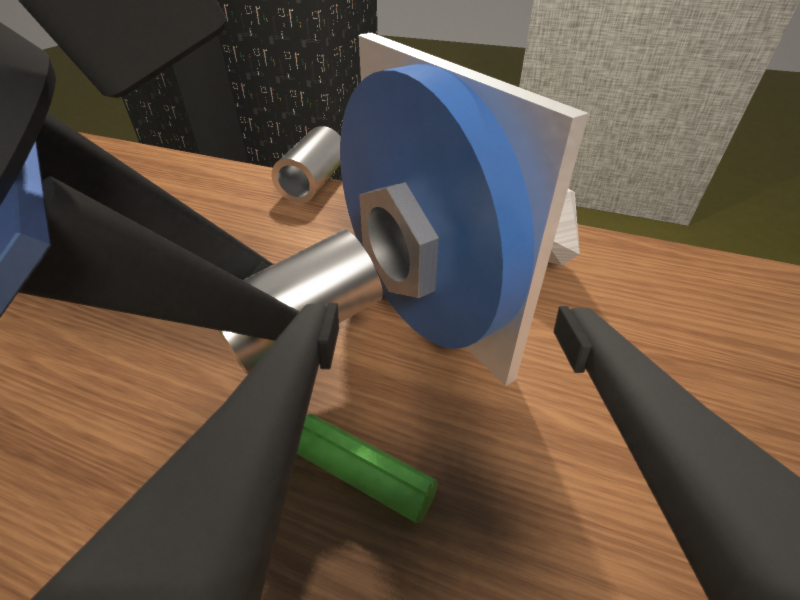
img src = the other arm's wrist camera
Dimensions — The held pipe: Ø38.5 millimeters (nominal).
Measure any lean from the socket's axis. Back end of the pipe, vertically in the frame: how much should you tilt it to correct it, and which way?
7°, up
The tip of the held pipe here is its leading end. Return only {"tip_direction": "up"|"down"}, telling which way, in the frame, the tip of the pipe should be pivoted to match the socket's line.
{"tip_direction": "down"}
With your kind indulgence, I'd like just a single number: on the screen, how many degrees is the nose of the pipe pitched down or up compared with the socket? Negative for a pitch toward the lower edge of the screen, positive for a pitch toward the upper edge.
+7°
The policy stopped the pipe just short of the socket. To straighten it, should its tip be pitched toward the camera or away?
Its tip should be pitched away from the camera.
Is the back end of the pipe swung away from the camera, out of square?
Yes
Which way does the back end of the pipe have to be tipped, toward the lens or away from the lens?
Toward the lens
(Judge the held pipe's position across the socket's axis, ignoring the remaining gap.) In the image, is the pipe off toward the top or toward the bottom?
Bottom
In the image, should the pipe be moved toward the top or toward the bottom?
Top
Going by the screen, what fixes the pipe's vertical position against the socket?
Bring it higher
